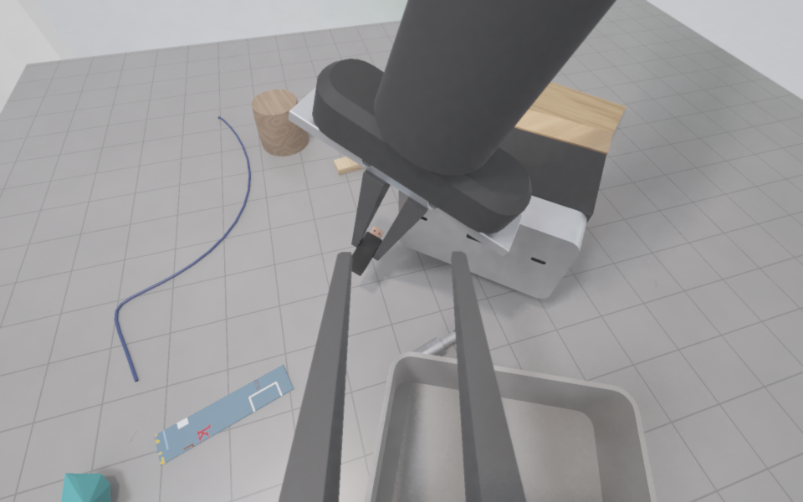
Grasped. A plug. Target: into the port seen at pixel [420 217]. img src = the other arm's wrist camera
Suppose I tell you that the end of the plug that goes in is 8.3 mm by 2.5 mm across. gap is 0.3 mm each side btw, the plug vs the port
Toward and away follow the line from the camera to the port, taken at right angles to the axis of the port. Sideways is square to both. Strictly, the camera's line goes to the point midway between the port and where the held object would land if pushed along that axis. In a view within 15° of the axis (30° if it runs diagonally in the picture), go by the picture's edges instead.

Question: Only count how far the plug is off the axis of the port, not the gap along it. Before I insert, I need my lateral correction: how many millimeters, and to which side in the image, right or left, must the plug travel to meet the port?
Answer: 19.0 mm, right
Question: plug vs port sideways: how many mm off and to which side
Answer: 19.0 mm, left
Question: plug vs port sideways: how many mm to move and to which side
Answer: 19.0 mm, right
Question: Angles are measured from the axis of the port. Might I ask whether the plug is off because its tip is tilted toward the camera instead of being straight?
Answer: Yes
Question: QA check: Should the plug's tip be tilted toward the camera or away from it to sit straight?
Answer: The tip should be tilted 3.9° away from the camera.
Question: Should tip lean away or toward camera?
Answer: away
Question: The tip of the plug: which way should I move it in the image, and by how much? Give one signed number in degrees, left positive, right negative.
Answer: -1.7°
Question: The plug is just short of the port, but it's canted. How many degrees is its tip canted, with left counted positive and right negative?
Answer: +1.7°
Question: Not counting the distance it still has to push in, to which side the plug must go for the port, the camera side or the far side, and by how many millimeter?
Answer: To the camera side, 24.7 mm.
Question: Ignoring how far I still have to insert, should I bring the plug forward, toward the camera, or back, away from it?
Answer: I should bring it forward.
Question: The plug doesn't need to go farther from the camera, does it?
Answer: No, it doesn't.
